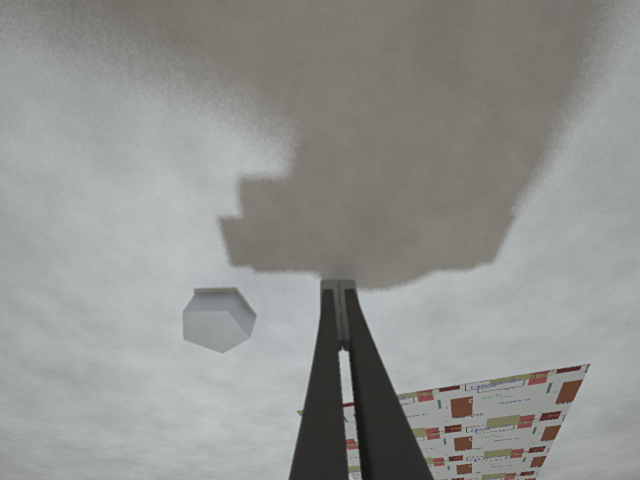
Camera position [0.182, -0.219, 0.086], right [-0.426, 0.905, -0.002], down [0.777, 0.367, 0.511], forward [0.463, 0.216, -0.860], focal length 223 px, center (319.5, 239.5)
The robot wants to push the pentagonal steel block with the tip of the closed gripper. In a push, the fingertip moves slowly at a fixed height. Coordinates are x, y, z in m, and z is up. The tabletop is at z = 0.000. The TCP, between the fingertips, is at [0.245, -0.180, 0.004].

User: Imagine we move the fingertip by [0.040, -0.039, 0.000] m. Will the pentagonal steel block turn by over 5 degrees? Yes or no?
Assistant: No
